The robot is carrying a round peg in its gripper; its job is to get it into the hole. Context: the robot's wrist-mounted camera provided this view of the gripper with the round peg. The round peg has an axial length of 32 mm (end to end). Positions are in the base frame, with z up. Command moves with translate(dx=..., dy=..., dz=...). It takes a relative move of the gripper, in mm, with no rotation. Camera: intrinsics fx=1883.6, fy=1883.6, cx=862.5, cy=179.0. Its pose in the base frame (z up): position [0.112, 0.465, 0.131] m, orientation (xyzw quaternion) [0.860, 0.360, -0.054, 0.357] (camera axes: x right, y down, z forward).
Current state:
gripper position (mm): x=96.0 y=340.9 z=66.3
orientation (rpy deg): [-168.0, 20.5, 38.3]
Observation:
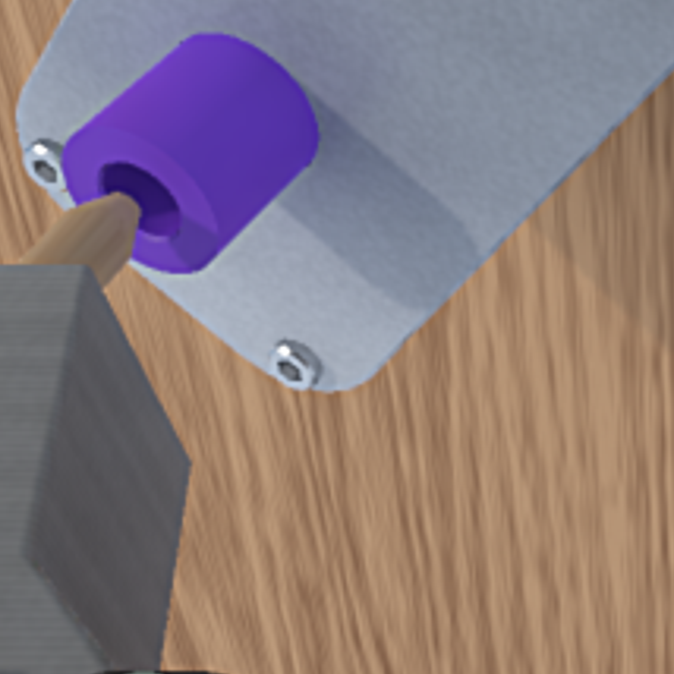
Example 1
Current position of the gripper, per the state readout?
x=96.0 y=340.9 z=66.3
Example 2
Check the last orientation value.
[-168.0, 20.5, 38.3]
